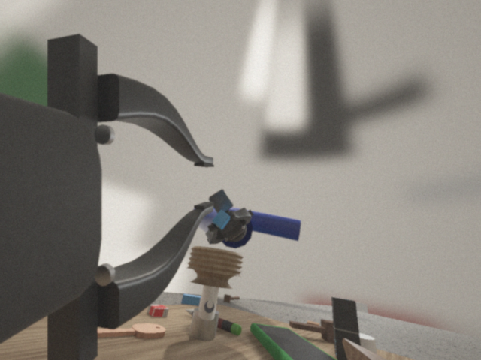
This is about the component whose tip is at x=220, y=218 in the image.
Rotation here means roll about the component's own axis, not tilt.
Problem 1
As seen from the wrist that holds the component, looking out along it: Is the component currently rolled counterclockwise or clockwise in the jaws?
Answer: Clockwise
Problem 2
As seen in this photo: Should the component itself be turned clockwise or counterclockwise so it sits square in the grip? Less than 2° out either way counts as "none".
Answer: Clockwise
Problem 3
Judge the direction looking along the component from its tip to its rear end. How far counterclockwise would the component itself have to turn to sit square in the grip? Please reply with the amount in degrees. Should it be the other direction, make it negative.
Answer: -19
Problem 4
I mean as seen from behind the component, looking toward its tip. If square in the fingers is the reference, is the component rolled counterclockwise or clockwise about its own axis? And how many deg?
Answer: Clockwise, 19°
